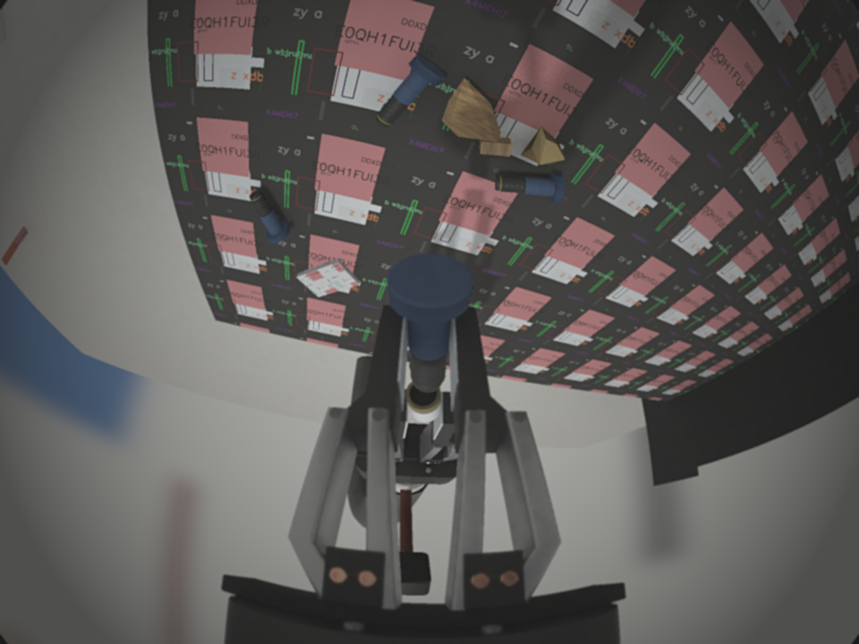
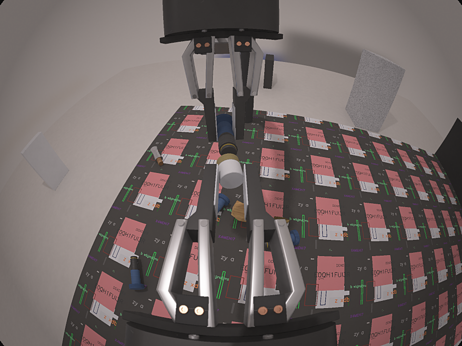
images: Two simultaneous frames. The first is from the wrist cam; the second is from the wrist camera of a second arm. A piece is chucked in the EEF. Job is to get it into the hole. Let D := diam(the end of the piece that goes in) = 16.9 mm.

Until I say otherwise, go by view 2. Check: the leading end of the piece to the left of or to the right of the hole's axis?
Right
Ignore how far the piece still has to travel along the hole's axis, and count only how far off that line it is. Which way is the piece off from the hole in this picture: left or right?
right
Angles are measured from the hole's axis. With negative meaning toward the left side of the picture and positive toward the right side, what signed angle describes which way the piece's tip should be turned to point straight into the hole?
+2°
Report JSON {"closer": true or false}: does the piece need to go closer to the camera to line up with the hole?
{"closer": true}
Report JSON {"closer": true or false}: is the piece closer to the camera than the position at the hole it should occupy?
{"closer": false}
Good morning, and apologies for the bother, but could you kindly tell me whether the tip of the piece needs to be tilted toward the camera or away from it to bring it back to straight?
Away
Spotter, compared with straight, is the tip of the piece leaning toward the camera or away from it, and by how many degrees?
Toward the camera, 9°
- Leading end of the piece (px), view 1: (427, 380)
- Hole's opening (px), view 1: (423, 393)
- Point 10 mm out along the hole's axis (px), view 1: (422, 386)
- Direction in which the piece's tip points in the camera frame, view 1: [-0.02, 0.69, 0.72]
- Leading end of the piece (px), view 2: (228, 153)
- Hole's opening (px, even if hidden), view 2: (227, 162)
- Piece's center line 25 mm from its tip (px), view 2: (226, 142)
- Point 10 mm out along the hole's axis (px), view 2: (226, 155)
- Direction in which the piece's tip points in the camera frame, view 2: [0.11, 0.61, -0.78]
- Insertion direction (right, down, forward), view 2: [0.17, 0.71, -0.68]
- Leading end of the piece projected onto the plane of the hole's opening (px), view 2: (231, 163)
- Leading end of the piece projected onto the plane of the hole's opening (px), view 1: (429, 390)
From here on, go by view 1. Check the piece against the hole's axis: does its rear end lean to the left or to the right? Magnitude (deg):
5 degrees right
